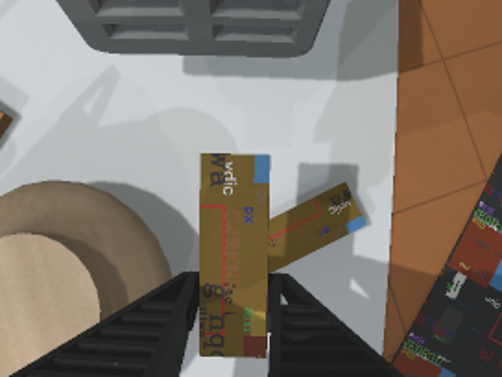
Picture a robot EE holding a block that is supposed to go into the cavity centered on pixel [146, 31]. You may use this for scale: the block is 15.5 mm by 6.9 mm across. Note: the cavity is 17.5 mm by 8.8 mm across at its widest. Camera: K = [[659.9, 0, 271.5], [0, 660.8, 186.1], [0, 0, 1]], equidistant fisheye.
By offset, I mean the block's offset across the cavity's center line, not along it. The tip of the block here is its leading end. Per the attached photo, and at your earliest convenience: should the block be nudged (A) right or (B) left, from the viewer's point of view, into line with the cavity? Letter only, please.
B

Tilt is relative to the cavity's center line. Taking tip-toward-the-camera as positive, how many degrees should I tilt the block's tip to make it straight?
-8 degrees

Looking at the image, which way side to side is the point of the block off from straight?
Left

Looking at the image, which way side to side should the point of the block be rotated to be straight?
Right

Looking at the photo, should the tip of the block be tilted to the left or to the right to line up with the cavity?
To the right.
